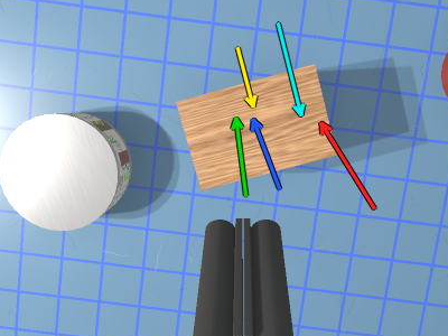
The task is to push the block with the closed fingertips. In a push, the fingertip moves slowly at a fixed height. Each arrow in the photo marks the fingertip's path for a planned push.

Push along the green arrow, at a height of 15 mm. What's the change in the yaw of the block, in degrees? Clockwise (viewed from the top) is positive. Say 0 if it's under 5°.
32
